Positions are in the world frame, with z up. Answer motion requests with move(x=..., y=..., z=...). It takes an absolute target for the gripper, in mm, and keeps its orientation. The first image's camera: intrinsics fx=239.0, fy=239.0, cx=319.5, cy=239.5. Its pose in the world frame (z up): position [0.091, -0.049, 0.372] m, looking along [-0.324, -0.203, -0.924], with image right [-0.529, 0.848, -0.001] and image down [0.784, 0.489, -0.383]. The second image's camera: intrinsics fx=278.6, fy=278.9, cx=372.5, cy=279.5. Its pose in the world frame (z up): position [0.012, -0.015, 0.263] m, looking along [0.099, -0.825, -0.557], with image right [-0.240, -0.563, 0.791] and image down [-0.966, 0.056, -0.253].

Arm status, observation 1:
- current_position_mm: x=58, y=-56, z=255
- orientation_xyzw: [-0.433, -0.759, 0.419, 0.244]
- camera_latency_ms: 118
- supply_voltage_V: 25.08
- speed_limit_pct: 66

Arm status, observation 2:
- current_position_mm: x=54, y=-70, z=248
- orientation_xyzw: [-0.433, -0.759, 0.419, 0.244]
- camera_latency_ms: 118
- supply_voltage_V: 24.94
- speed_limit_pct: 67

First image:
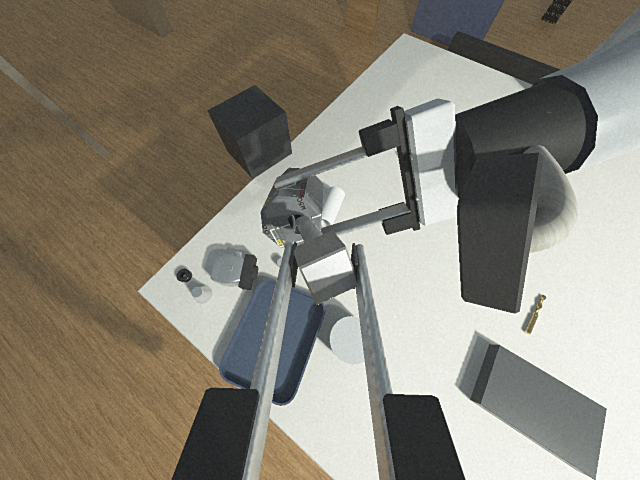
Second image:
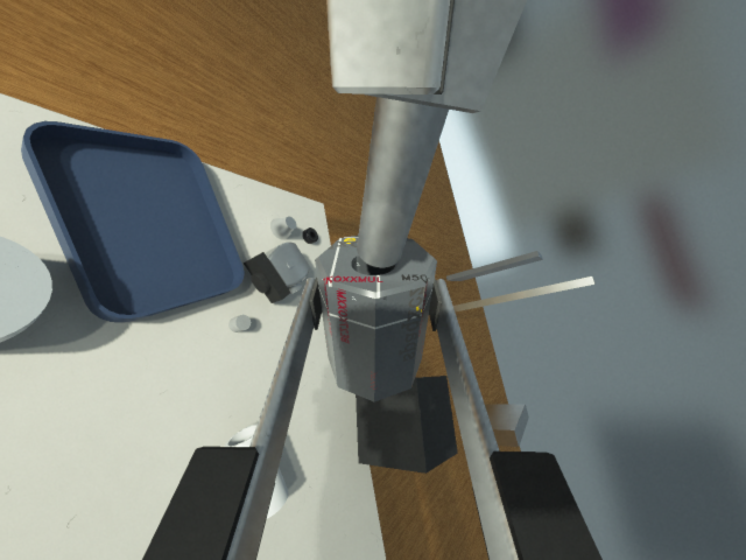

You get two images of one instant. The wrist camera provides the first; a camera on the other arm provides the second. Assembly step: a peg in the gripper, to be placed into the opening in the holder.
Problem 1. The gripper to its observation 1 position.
move(x=58, y=-56, z=255)

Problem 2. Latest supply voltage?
24.94 V

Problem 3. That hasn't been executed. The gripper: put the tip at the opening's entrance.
move(x=52, y=-79, z=238)
